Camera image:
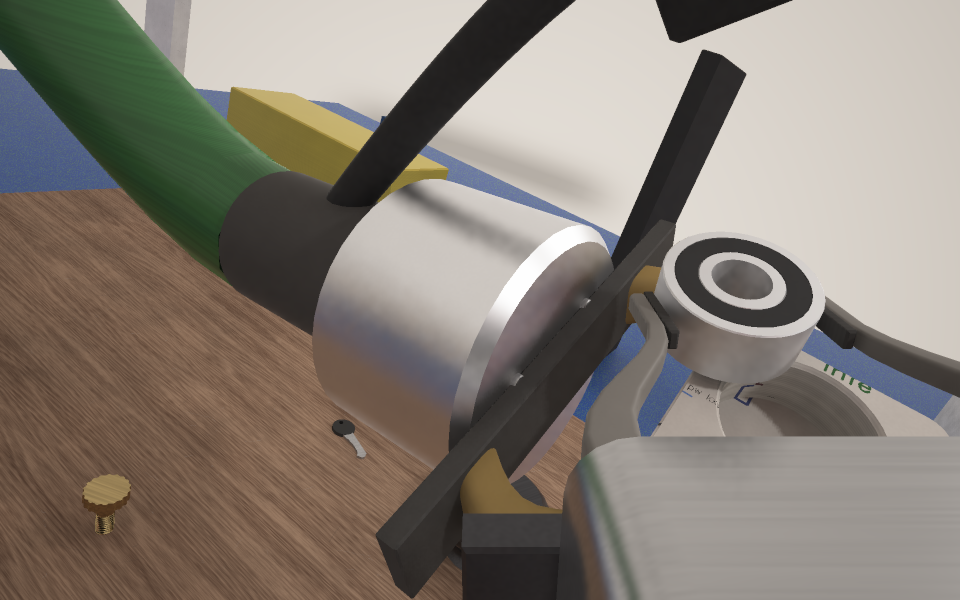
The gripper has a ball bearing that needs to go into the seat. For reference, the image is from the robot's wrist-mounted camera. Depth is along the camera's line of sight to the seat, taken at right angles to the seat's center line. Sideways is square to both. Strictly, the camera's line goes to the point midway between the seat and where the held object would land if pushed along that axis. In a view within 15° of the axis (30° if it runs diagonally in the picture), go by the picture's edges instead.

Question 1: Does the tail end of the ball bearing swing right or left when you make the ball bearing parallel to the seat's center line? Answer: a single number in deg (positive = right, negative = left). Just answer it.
5
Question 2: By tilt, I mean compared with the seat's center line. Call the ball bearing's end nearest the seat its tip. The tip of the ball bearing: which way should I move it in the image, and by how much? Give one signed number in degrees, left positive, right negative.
5°
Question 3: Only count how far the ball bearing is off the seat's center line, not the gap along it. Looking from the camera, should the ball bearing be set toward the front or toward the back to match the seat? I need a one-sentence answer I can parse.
It should be set toward the front.
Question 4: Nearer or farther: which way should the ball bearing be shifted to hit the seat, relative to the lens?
Nearer
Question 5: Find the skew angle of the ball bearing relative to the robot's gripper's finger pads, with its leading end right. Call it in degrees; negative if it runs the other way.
0
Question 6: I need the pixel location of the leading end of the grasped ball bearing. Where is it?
(722, 325)
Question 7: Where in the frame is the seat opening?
(802, 427)
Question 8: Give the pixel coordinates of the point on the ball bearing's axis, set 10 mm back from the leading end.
(734, 296)
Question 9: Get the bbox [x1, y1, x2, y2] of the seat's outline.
[720, 361, 888, 506]
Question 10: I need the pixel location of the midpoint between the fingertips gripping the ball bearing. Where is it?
(723, 299)
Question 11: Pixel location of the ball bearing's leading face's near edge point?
(686, 367)
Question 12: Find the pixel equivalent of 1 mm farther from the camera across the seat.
3.4
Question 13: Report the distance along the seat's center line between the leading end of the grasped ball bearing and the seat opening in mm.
3.3 mm
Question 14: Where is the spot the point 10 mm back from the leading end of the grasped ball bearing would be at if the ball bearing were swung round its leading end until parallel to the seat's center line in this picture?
(738, 298)
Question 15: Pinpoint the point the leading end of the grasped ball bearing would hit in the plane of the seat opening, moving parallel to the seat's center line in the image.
(717, 334)
